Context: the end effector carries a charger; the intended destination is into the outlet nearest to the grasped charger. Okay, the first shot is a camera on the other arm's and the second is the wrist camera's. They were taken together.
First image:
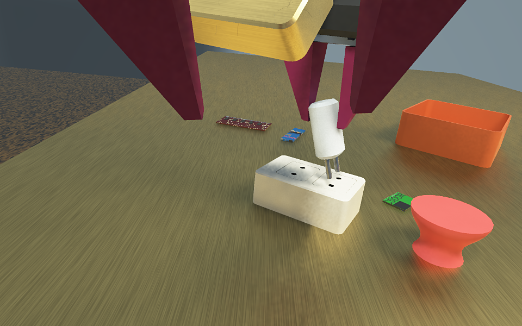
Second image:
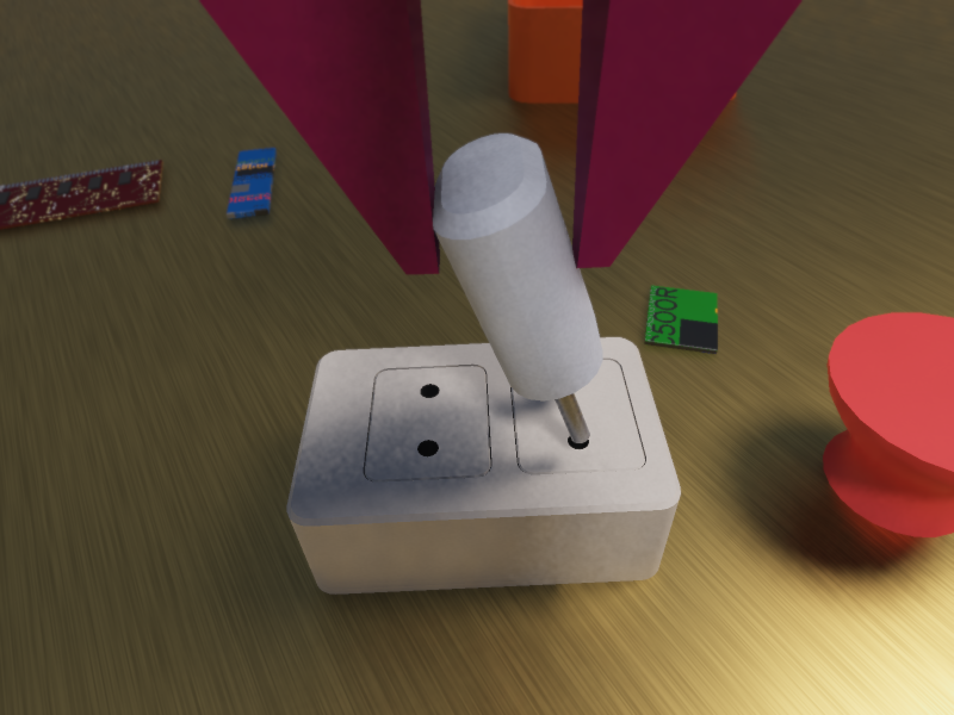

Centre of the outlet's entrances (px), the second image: (572, 411)

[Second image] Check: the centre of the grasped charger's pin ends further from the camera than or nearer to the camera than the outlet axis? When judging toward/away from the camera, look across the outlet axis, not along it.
Nearer
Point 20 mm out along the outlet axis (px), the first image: (338, 161)
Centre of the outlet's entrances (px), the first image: (335, 181)
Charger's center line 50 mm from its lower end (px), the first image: (325, 118)
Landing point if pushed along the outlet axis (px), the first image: (332, 183)
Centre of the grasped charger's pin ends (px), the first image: (333, 175)
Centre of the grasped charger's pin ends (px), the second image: (576, 405)
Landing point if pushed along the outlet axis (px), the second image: (573, 428)
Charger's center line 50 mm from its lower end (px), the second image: (507, 236)
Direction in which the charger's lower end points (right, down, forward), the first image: [0.18, 0.96, 0.21]
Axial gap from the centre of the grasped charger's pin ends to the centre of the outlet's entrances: 8.2 mm

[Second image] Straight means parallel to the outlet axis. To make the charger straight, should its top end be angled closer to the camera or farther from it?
It should be angled farther from the camera.

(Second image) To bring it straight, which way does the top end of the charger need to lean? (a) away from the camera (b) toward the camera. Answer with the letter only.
a

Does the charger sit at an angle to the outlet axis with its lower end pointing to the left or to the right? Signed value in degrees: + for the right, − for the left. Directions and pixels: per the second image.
18

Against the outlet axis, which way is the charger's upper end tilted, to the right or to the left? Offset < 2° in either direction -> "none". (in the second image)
Left

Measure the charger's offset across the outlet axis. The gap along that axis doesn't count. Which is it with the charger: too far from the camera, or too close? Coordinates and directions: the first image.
Too close to the camera, 5.1 mm.

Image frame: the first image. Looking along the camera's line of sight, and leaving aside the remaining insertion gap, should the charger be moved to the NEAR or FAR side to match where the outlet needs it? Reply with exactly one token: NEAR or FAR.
FAR
